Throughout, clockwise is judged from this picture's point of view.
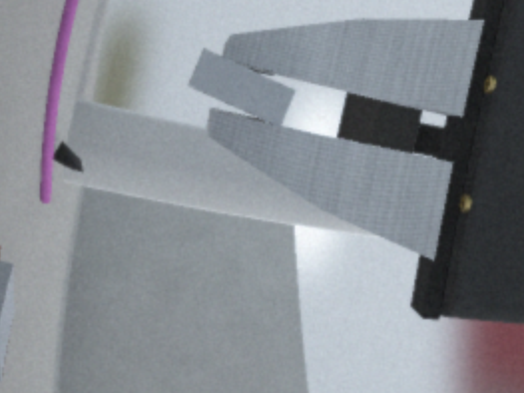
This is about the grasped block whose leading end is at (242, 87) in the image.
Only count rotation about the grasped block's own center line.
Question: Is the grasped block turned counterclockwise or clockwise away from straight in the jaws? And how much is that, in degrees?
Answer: clockwise, 10.7 degrees
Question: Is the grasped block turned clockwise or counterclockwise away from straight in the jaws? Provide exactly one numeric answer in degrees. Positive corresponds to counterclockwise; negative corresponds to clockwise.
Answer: -10.7
